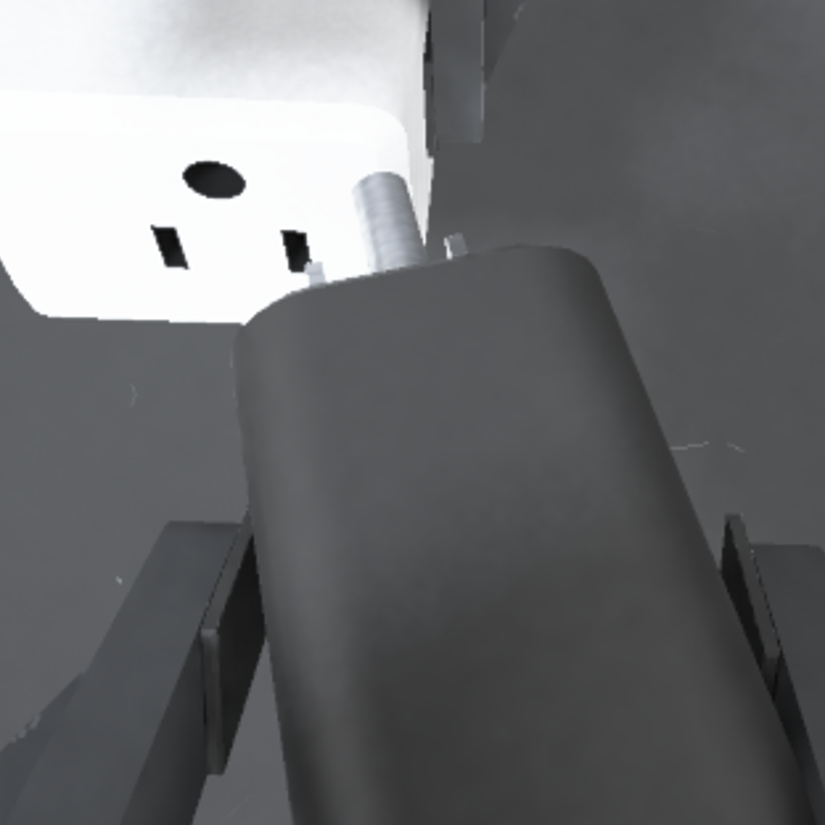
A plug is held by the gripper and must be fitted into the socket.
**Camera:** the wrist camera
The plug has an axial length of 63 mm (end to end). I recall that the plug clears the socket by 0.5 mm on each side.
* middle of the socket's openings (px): (225, 219)
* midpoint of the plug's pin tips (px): (382, 231)
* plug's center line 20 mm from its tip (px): (432, 423)
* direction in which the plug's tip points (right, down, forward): [-0.27, -0.72, 0.64]
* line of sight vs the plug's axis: 50°
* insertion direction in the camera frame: [0.03, -0.78, 0.63]
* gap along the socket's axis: 6 mm
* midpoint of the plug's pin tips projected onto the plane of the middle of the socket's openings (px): (389, 175)

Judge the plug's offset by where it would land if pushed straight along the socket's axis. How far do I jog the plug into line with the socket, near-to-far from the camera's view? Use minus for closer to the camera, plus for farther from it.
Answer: +11 mm

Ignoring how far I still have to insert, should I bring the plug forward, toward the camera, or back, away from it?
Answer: I should bring it back.

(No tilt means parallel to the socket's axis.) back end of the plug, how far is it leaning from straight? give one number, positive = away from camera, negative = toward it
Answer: -7°

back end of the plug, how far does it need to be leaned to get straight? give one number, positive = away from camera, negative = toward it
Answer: +7°

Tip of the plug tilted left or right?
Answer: Left
